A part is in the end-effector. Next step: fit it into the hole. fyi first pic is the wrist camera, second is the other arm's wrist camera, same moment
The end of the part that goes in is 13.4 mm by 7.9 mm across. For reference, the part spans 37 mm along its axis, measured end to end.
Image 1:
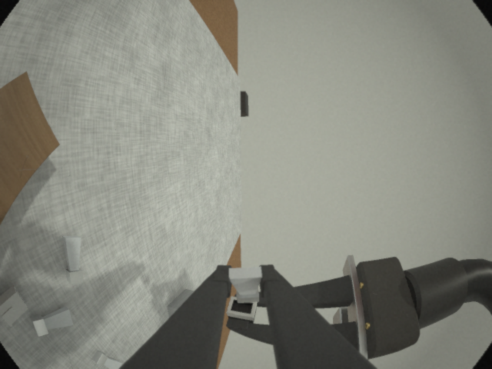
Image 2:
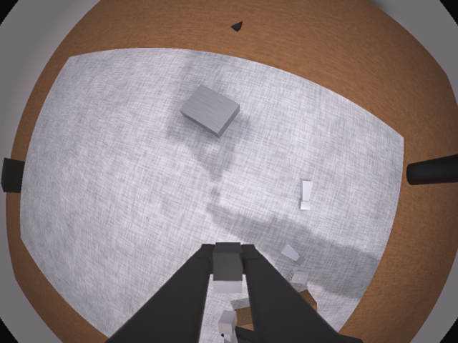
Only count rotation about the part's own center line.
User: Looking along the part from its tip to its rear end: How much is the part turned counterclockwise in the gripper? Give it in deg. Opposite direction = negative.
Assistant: -2
